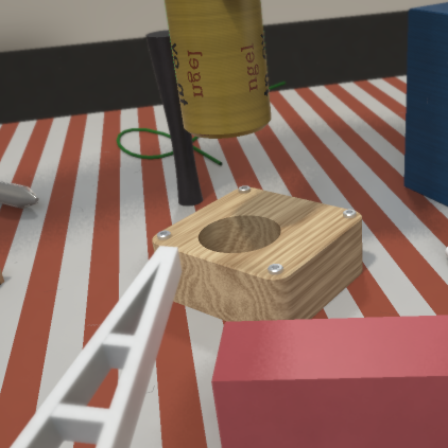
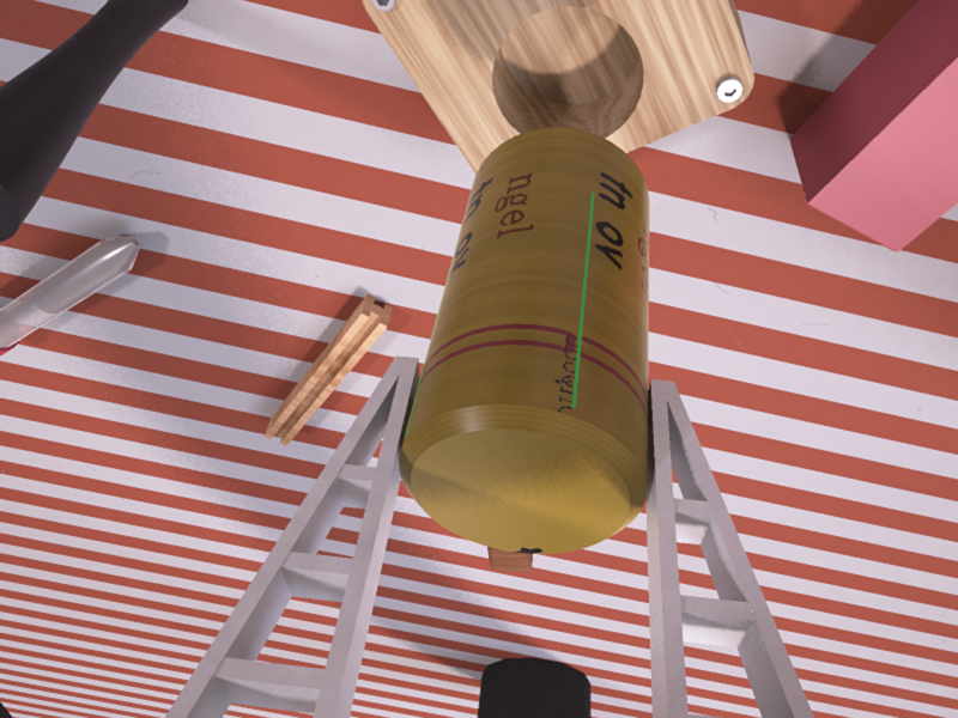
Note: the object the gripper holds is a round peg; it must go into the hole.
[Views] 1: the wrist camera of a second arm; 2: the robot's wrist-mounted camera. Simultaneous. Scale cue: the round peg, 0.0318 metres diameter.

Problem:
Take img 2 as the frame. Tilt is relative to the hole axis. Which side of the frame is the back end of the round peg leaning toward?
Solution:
Left
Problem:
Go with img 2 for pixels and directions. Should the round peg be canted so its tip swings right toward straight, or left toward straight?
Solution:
Left
